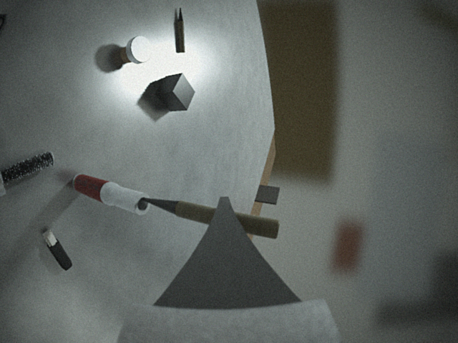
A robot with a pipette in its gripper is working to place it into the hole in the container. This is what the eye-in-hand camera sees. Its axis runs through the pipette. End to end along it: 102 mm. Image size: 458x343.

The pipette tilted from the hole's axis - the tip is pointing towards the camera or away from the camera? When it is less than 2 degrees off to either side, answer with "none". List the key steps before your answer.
If it were straight, the pipette would be seen about 45° from end-on
It's seen about 49° from end-on
Its back end leans 49 - 45 = 4° away from the camera, so its tip points towards the camera
Final answer: Towards

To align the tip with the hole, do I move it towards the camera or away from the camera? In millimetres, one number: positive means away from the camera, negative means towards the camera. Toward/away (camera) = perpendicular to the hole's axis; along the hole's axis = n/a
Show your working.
Tip at (143,198), hole at (142,204)
Gap along the axis ≈ 1.3 mm
Pushed straight in, it lands at (142,198)
Its miss has a component of 2.4 px towards the camera
Scale that way ≈ 0.88 px/mm
Offset = 2.4 / 0.88 = 2.7 mm
Final answer: 2.7
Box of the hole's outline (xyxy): [137, 197, 148, 211]
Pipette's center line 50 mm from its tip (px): (199,213)
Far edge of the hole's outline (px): (147,205)
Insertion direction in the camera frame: [-0.92, -0.12, 0.37]
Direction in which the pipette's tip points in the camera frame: [-0.94, -0.14, 0.31]
